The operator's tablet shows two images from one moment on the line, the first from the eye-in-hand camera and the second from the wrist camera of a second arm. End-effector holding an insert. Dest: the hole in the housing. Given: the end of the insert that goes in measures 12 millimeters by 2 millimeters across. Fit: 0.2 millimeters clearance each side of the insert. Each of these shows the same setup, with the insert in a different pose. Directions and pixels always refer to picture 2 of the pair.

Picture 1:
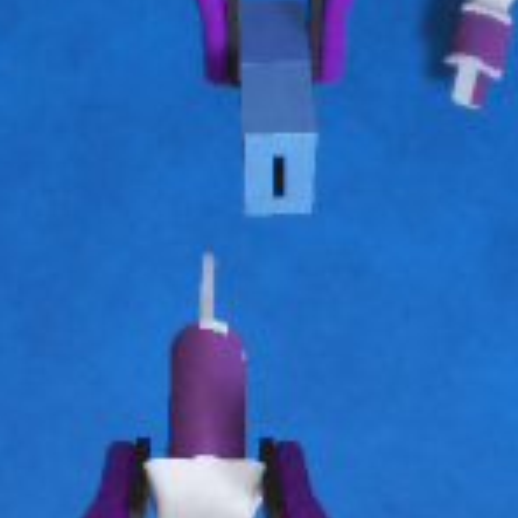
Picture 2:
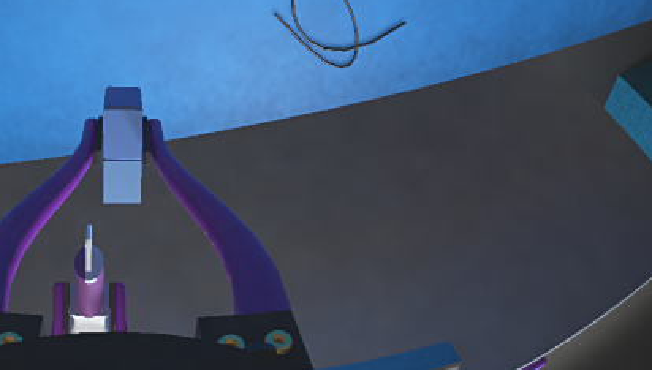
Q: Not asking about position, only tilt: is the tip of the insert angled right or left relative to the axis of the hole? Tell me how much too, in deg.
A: 1° right

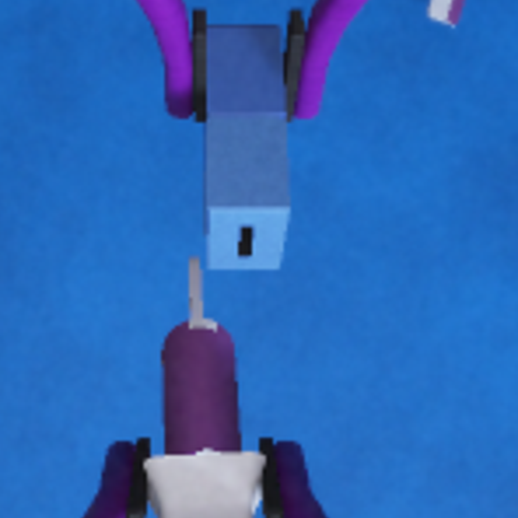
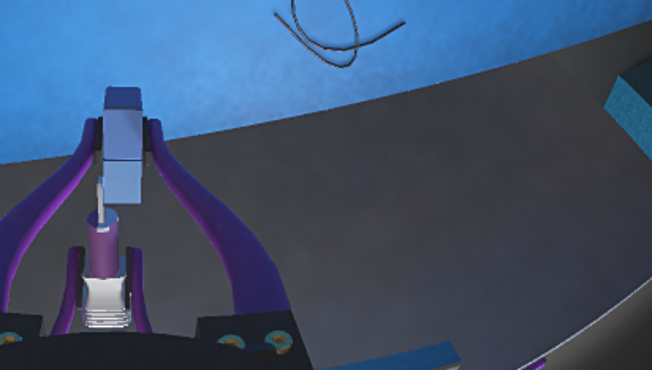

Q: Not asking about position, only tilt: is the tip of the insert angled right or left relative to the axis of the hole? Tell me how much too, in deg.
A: 2° left

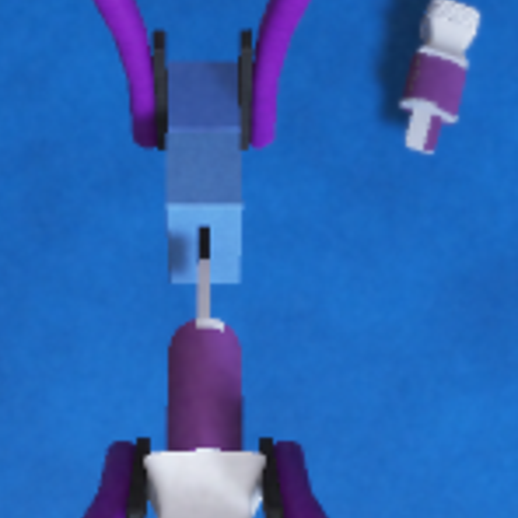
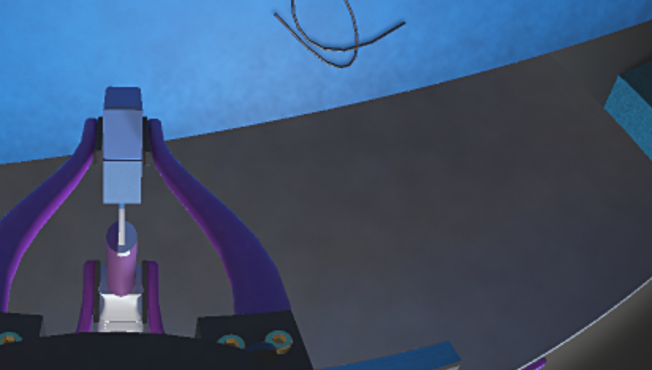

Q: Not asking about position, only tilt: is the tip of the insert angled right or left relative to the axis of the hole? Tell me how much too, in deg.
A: 0°

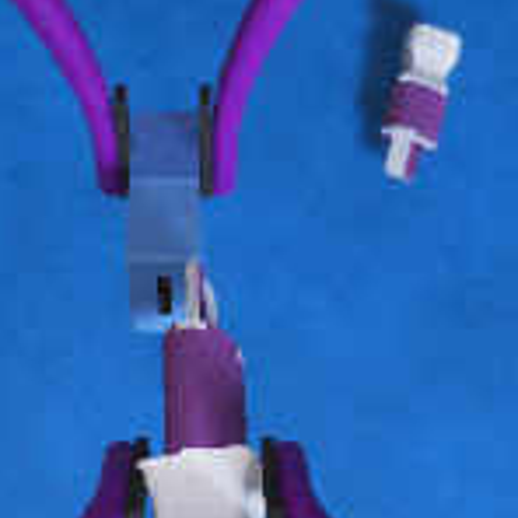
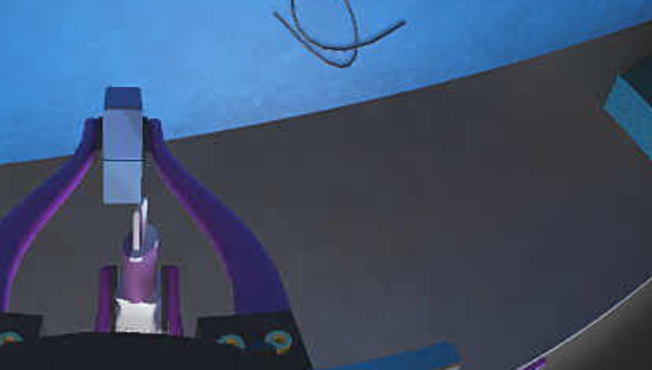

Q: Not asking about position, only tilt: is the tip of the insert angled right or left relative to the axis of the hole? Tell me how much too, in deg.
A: 2° left

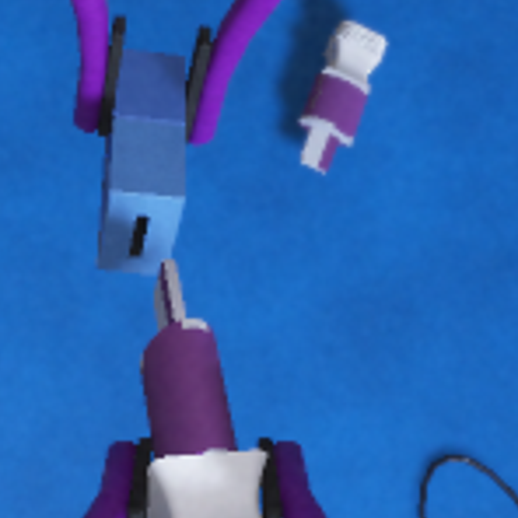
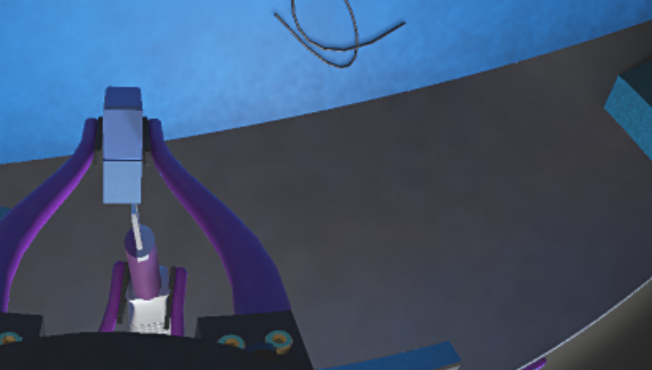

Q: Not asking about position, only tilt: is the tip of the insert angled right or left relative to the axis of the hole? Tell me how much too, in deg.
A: 10° left

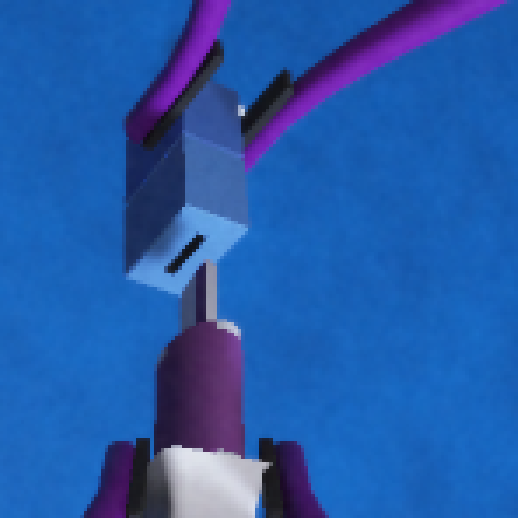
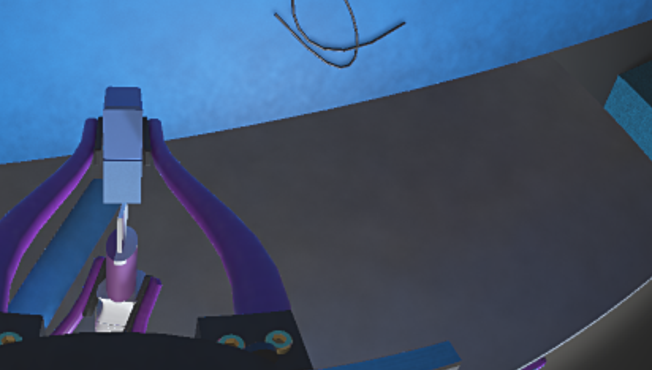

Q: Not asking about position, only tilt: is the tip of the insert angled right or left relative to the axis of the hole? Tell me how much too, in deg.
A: 0°
